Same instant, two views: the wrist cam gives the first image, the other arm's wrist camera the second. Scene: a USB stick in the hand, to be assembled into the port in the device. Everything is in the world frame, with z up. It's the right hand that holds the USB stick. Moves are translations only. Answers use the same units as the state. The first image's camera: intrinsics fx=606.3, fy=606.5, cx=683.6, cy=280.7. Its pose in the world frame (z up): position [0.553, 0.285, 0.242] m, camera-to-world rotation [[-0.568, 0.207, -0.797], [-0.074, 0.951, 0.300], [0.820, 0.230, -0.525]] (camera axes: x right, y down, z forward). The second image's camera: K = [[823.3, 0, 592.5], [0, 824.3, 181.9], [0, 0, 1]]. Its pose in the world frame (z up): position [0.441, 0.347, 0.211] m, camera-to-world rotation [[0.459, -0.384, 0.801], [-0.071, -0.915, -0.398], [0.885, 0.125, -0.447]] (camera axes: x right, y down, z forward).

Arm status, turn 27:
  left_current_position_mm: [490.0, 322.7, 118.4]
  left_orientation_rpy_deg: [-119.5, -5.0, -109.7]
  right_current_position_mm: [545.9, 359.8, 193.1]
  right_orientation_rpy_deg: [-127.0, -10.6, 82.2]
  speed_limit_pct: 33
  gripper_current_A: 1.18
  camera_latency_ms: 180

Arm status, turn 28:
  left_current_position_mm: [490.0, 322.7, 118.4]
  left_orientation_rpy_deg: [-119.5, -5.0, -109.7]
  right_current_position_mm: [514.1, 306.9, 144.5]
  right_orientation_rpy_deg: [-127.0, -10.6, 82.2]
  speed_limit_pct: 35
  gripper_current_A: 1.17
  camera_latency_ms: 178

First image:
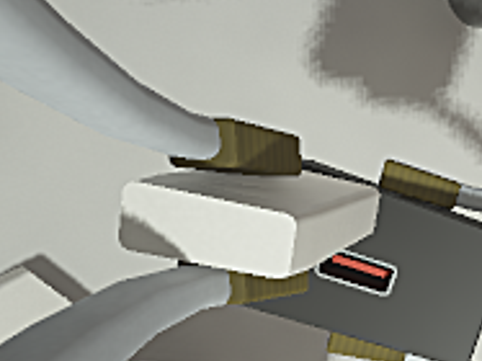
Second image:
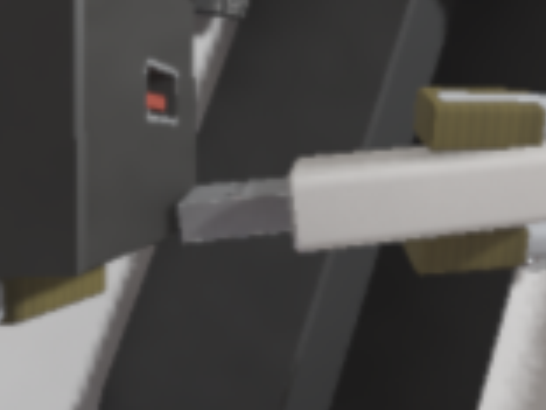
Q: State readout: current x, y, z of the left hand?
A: [490.0, 322.7, 118.4]
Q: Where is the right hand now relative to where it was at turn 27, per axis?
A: [-31.8, -52.9, -48.6]
